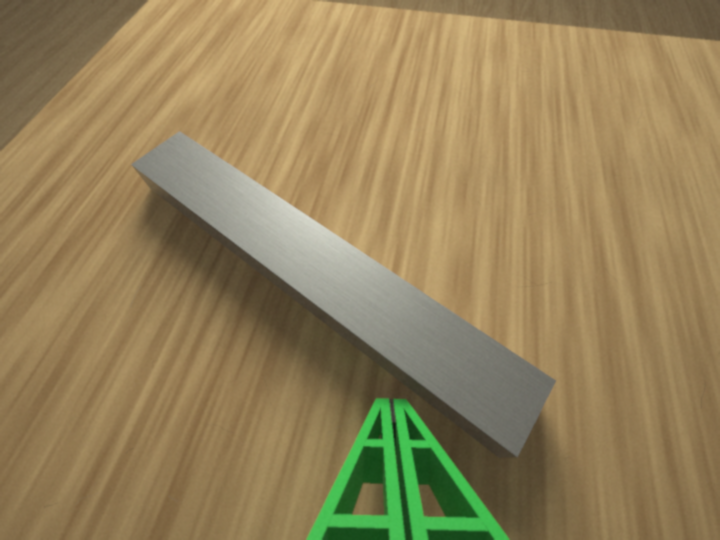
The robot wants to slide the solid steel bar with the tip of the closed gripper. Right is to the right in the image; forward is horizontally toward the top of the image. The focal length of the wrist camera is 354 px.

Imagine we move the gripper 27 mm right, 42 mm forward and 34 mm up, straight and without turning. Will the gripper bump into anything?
Yes.
